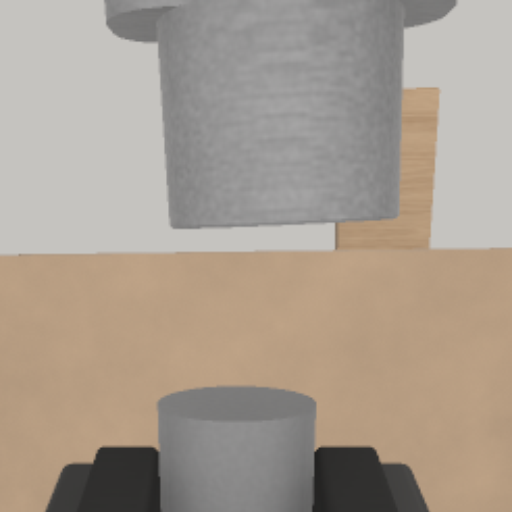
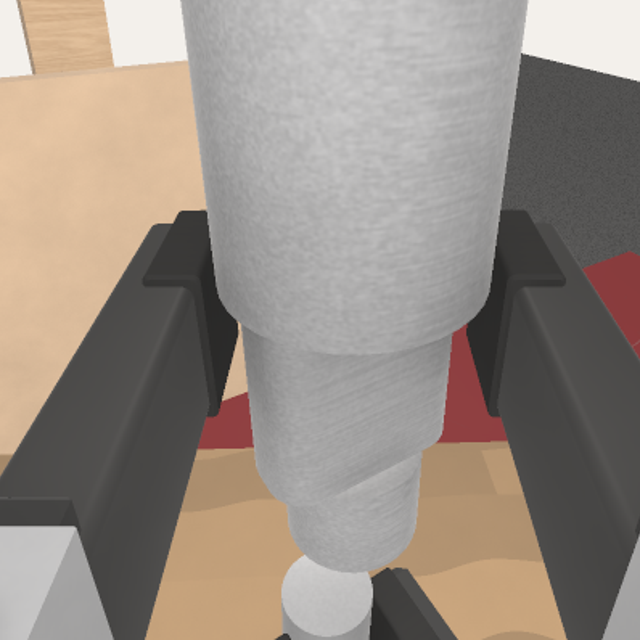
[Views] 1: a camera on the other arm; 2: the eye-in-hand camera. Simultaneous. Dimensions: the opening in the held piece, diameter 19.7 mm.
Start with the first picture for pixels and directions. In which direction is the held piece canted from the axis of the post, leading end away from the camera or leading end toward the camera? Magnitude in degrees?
0°
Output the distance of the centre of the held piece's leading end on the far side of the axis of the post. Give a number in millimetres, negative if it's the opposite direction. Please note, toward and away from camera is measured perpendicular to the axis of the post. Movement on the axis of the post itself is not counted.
-0.2
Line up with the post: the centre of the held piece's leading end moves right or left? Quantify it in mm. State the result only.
left, 4.9 mm
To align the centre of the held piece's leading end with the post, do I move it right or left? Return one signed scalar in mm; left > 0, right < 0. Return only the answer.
4.9
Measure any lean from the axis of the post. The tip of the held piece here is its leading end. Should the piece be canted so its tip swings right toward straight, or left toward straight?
Left
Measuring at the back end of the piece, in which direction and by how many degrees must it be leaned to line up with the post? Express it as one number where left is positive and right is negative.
-2°
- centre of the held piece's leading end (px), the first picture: [283, 223]
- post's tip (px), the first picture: [236, 402]
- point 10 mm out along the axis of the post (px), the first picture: [237, 313]
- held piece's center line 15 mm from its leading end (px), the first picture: [280, 64]
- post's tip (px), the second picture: [327, 590]
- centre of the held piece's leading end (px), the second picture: [352, 513]
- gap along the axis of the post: 19.4 mm
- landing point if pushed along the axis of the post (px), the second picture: [348, 578]
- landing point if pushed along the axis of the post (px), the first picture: [279, 402]
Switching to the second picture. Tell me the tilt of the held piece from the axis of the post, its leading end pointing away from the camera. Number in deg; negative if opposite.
1
